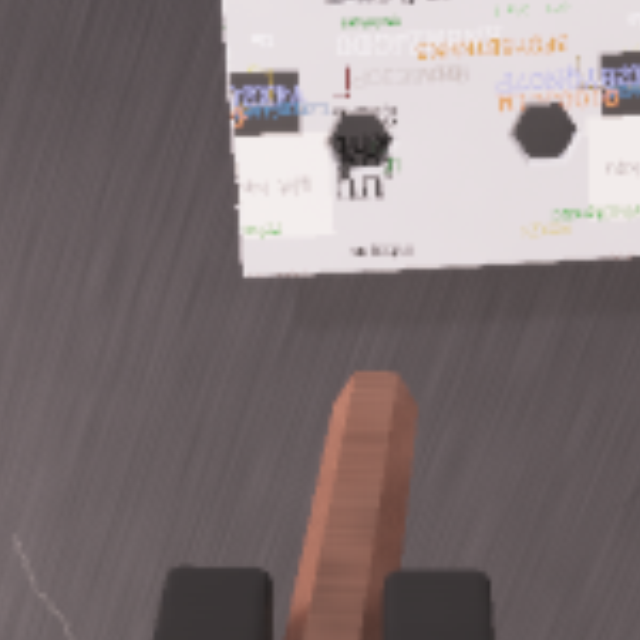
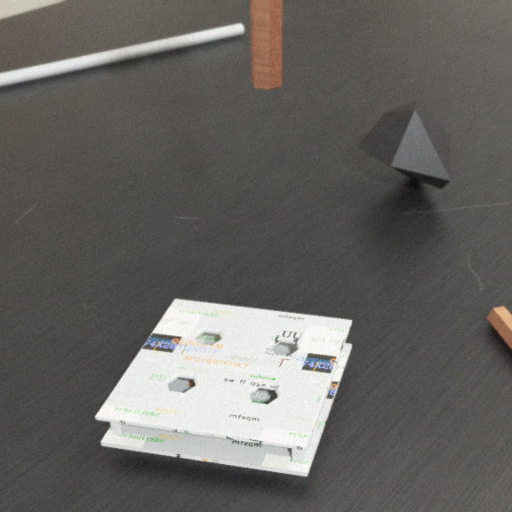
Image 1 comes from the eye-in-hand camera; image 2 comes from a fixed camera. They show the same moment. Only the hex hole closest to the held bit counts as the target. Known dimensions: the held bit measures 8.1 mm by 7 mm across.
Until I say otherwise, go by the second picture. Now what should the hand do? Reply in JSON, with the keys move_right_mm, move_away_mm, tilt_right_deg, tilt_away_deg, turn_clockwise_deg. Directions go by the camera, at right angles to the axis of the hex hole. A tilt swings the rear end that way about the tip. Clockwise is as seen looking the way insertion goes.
{"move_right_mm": 1.4, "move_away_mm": -4.7, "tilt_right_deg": -3, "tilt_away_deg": 1, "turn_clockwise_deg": -4}
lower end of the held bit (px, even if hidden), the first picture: (376, 403)
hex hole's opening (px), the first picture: (360, 142)
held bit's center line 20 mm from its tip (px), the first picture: (362, 492)
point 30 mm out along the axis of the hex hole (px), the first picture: (356, 209)
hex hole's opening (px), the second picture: (284, 346)
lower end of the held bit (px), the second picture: (266, 85)
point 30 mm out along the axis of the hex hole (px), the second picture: (280, 261)
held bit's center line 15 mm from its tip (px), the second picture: (266, 26)
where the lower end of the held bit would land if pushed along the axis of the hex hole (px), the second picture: (279, 337)
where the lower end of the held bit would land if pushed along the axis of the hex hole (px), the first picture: (383, 170)
